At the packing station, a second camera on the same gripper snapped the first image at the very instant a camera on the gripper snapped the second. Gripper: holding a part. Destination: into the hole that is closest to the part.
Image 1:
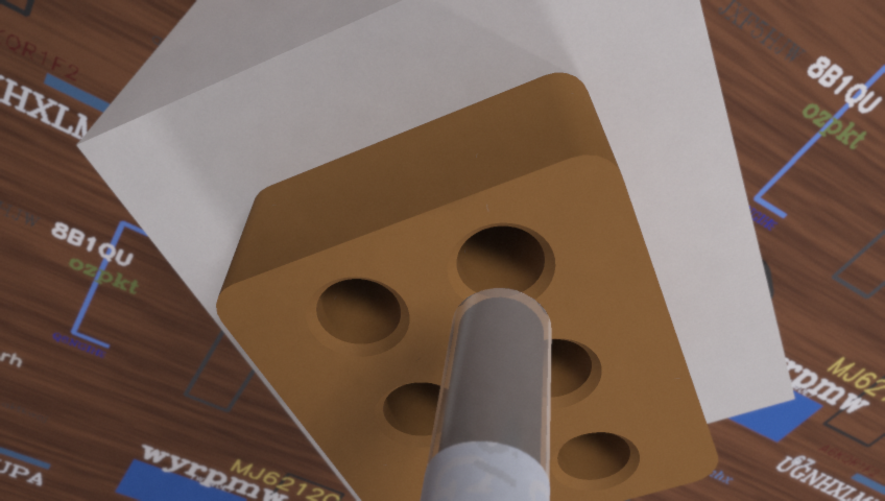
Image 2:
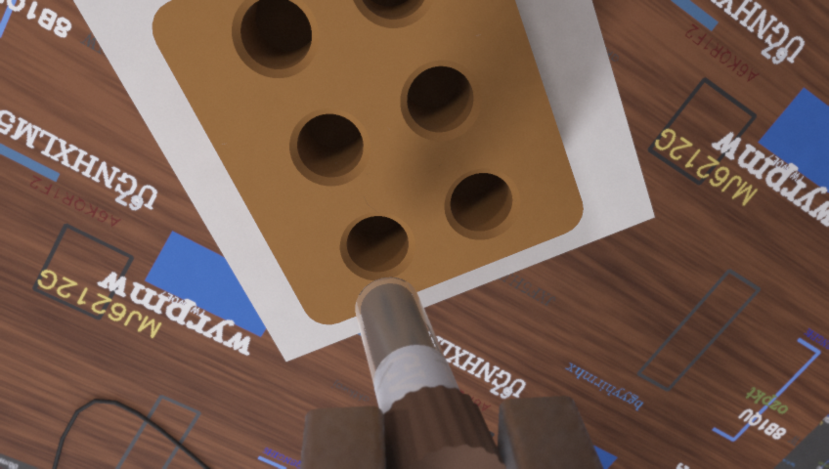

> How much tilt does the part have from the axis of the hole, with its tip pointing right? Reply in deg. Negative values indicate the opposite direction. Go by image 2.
-7.6
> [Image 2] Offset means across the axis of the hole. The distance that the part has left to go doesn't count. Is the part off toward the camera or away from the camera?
away from the camera
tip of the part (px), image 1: (501, 323)
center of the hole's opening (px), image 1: (501, 268)
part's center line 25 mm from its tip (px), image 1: (487, 470)
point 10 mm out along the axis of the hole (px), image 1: (506, 308)
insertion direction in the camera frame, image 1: [-0.01, -0.57, 0.82]
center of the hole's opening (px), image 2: (377, 247)
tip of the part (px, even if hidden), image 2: (386, 303)
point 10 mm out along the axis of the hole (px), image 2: (378, 266)
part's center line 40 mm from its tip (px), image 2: (428, 427)
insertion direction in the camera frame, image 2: [-0.07, -0.41, 0.91]
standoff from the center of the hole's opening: 18.5 mm
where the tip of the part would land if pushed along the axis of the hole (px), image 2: (384, 264)
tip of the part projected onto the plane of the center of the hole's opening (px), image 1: (493, 245)
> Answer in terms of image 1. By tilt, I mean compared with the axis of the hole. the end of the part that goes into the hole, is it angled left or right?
right
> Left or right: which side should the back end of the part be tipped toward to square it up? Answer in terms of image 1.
Right
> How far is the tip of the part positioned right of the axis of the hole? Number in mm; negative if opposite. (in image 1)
-0.8
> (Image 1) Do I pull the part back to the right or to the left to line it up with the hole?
right
